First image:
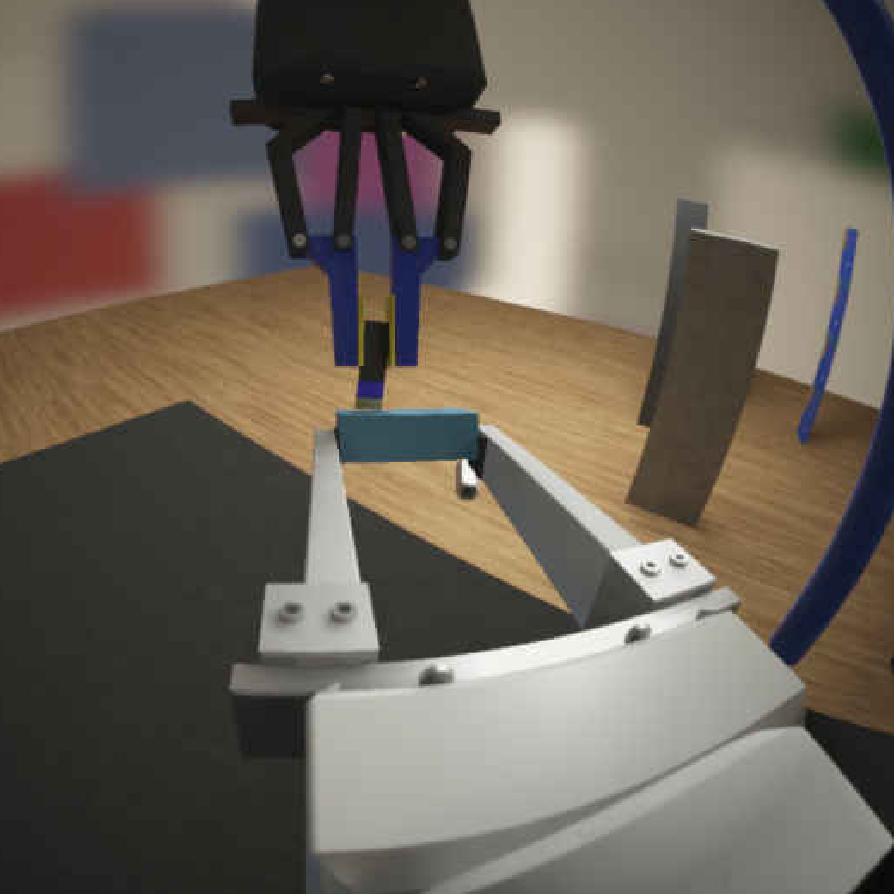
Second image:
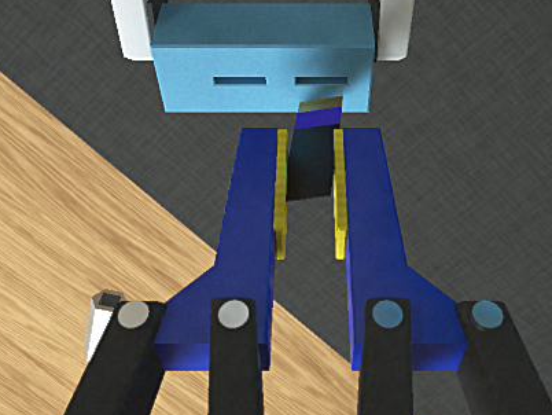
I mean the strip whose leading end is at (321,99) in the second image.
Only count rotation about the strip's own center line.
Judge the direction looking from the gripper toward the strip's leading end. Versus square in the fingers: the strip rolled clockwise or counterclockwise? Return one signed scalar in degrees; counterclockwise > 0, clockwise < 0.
15

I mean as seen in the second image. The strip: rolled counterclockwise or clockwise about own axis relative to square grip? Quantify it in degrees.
counterclockwise, 15°

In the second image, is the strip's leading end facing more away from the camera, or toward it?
away

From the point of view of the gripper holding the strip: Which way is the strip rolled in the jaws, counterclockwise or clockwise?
counterclockwise
